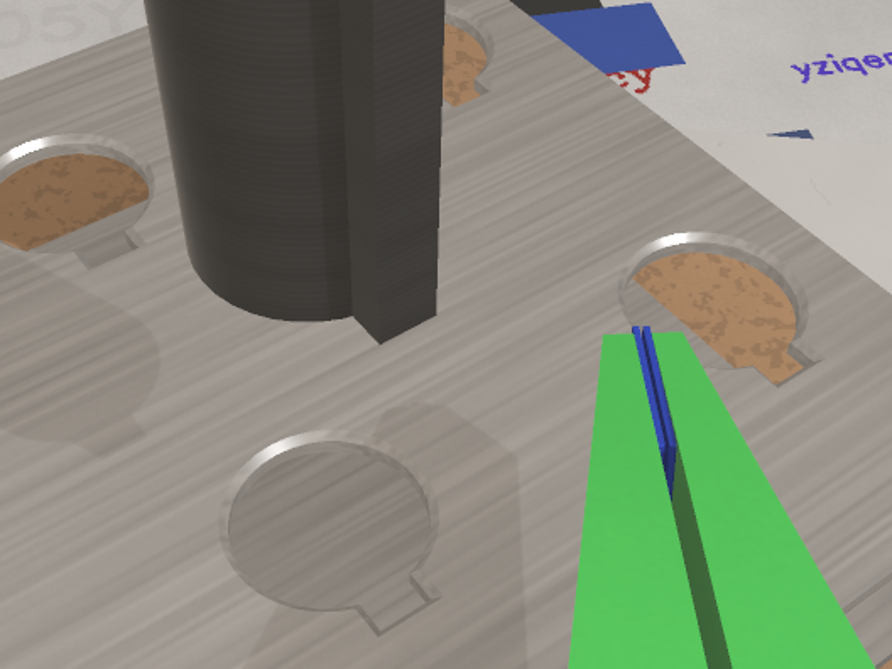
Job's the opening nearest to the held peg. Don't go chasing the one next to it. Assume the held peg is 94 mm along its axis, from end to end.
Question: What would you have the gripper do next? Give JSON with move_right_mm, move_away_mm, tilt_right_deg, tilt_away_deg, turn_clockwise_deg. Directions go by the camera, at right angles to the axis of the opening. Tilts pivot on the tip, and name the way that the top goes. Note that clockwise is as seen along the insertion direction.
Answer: {"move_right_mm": -0.2, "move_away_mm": -0.1, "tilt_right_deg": 0, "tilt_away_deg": 0, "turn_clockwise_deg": 0}
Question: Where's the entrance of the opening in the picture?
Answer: (329, 516)
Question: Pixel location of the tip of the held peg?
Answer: (313, 240)
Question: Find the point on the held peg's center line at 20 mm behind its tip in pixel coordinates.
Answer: (299, 57)
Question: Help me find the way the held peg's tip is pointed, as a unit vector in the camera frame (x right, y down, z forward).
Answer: [-0.02, 0.64, 0.77]
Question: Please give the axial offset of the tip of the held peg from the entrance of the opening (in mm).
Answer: 44.1 mm
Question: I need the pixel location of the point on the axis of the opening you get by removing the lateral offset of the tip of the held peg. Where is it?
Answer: (310, 241)
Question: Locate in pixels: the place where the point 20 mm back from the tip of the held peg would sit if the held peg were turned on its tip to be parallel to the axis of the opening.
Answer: (300, 57)
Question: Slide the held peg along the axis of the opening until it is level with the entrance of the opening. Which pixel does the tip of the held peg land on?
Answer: (331, 515)
